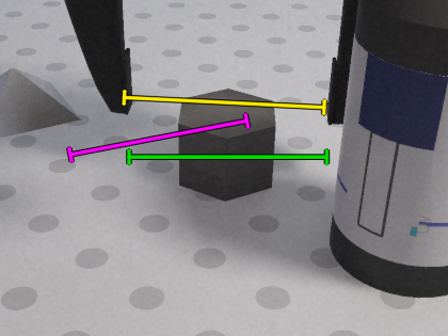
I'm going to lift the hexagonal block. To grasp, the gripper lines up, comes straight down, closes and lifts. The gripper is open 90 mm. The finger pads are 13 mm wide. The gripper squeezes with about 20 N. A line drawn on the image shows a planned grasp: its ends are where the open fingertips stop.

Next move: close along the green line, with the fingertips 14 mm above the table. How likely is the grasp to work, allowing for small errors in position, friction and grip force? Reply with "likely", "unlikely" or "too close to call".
likely
